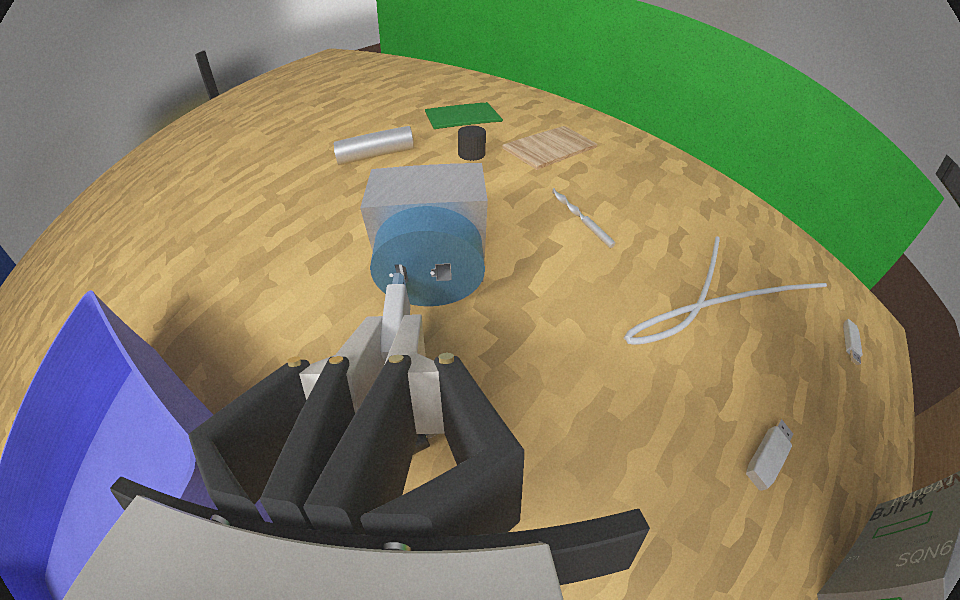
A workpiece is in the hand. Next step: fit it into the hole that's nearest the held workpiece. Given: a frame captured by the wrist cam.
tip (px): [400, 281]
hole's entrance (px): [402, 274]
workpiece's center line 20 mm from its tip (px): [397, 315]
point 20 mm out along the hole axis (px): [399, 307]
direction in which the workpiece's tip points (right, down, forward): [-0.06, -0.79, 0.61]
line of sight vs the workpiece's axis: 50 degrees
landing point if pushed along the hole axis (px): [401, 278]
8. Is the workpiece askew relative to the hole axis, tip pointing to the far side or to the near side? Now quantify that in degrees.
1 degree to the far side
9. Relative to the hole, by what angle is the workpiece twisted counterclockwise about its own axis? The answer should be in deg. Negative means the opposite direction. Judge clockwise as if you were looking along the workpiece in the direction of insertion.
0
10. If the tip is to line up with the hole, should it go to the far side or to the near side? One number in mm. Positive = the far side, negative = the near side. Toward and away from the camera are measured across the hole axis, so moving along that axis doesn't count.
-3
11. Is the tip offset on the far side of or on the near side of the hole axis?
far side
